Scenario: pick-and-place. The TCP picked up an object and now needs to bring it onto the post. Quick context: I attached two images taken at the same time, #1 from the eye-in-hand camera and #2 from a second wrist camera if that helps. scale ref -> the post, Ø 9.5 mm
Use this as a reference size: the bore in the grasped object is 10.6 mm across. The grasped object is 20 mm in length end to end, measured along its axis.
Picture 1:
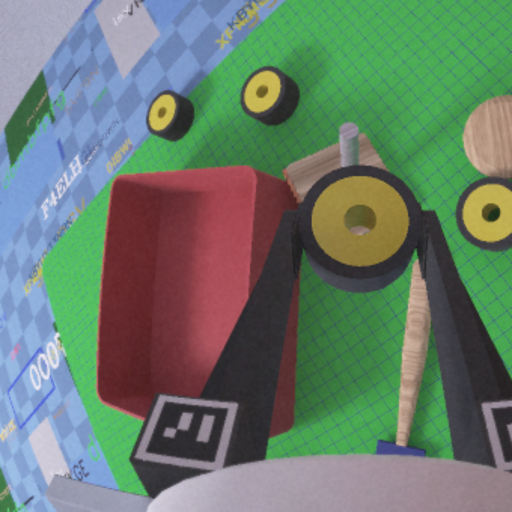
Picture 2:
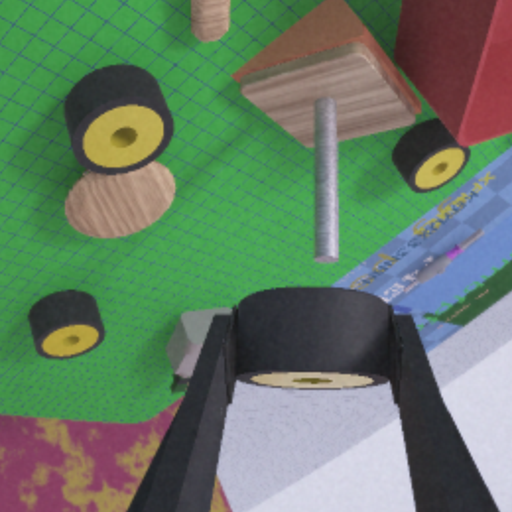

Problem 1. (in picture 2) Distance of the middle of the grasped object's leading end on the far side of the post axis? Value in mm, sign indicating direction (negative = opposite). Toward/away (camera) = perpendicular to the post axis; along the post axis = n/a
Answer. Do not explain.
-68.4

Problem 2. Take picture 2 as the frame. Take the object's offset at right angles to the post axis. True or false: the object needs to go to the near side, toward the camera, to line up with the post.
False
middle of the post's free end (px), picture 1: (348, 130)
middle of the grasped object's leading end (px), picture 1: (359, 239)
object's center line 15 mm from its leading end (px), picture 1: (359, 225)
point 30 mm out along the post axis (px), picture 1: (347, 92)
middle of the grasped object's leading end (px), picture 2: (313, 305)
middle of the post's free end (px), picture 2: (326, 259)
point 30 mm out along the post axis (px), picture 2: (327, 337)
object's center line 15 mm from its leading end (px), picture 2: (312, 361)
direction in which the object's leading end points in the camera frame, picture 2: [0.02, -0.94, 0.35]
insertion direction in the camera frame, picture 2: [0.00, -0.94, 0.33]
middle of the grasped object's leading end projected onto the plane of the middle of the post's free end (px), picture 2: (313, 189)
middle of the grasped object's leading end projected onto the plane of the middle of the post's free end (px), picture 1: (359, 267)
